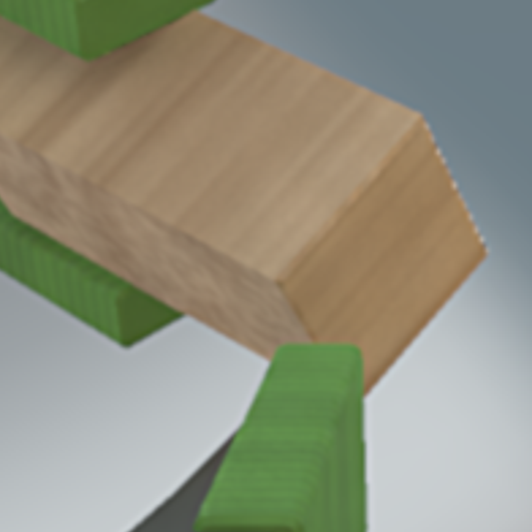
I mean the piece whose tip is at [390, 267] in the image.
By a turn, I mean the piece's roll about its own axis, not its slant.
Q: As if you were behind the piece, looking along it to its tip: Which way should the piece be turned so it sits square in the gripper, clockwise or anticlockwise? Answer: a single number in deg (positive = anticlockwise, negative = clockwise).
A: 23
